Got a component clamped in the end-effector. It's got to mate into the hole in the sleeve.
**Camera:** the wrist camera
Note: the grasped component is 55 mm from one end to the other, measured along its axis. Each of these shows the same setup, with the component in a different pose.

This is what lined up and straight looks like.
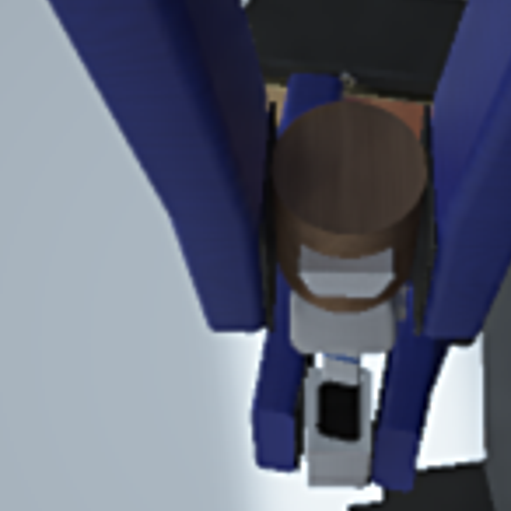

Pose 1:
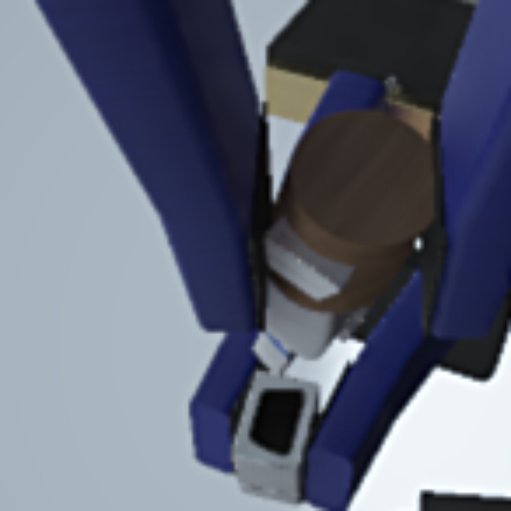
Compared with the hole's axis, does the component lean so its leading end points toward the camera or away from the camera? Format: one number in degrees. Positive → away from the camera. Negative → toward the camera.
5
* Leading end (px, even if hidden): (283, 342)
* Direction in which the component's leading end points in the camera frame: [-0.27, 0.41, 0.87]
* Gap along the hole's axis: 19.3 mm

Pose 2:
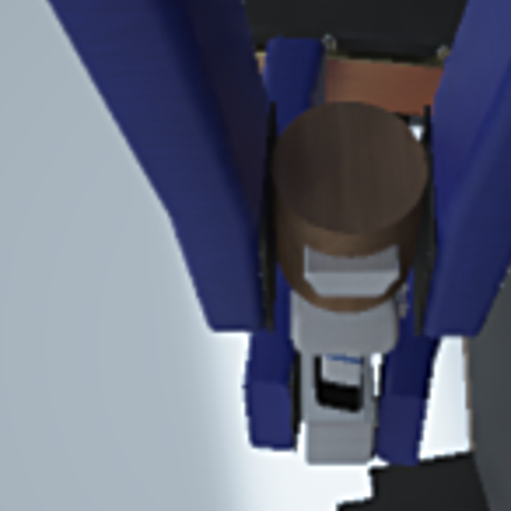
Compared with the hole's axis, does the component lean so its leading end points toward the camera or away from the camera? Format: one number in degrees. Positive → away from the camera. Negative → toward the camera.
0
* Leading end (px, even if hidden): (341, 355)
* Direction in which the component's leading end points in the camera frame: [-0.03, 0.48, 0.88]
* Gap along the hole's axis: 8.6 mm

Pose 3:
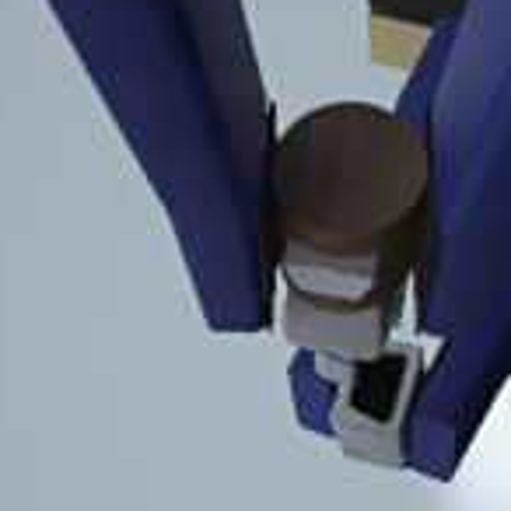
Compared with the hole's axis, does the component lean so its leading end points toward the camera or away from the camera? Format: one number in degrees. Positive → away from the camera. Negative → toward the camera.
-2
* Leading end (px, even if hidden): (341, 355)
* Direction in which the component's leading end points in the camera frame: [-0.02, 0.47, 0.88]
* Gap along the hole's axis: 9.9 mm

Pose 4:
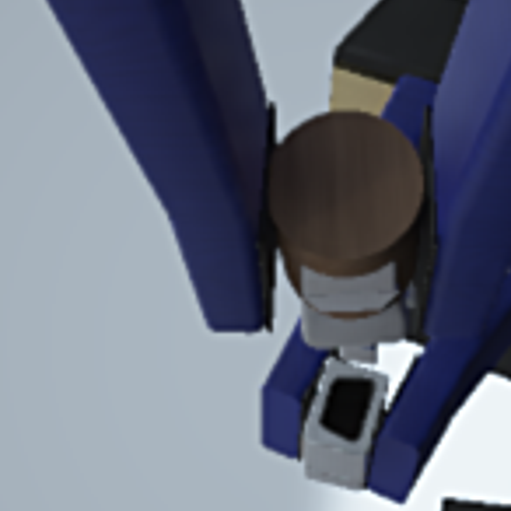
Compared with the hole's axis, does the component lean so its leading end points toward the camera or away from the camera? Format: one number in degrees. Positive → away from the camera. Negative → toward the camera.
8
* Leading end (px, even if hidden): (358, 334)
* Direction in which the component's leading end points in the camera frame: [0.05, 0.36, 0.93]
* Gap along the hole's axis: 23.6 mm
